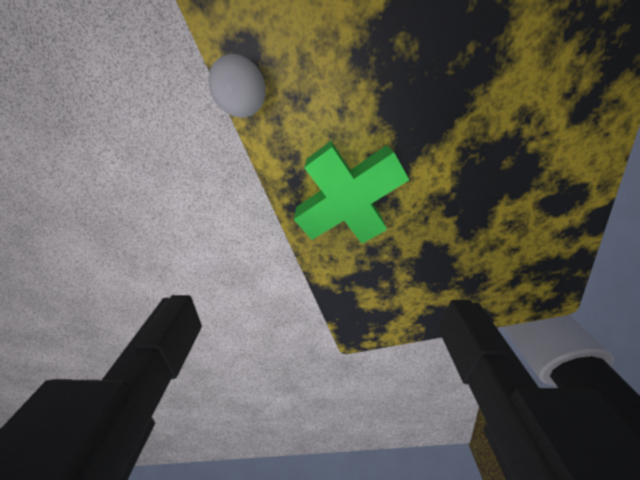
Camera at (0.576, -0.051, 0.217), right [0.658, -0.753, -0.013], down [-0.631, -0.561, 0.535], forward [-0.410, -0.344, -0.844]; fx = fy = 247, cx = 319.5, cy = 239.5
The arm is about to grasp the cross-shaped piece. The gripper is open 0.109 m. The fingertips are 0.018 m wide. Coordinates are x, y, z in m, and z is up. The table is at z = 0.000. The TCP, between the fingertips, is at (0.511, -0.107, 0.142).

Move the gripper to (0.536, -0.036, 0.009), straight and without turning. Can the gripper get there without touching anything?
Yes.
